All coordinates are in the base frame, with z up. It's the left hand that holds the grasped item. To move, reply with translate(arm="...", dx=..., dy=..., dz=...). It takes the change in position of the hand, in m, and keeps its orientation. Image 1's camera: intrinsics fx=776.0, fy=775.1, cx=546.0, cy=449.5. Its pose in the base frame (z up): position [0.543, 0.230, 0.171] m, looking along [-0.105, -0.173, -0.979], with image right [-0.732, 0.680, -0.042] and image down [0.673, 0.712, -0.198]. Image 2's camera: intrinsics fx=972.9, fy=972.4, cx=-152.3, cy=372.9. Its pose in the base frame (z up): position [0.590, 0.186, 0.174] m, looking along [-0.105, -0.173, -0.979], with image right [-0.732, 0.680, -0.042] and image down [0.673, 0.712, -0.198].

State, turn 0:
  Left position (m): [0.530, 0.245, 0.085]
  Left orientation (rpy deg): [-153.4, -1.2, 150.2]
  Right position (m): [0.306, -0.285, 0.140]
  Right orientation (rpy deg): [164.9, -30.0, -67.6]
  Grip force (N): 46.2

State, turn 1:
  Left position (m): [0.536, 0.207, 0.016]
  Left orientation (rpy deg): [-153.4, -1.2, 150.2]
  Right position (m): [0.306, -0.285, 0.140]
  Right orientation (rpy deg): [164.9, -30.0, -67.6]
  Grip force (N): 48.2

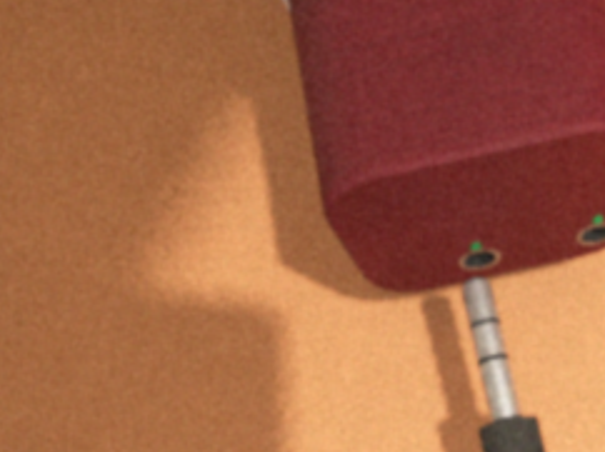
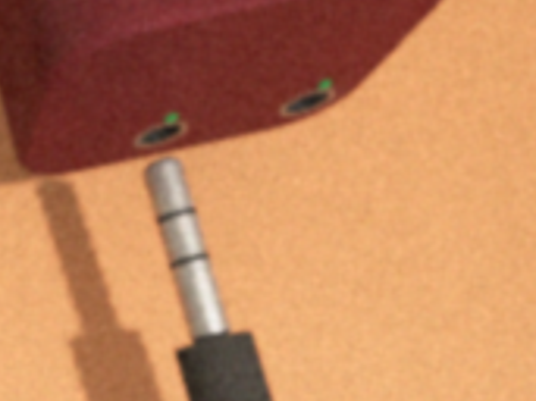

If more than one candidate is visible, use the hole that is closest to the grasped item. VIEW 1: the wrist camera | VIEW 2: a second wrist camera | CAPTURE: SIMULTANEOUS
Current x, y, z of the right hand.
[0.306, -0.285, 0.140]
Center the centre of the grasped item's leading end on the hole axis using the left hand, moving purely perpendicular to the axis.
translate(arm="left", dx=-0.002, dy=0.001, dz=-0.001)
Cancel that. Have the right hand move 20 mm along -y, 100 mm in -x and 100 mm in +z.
translate(arm="right", dx=-0.100, dy=-0.020, dz=0.100)
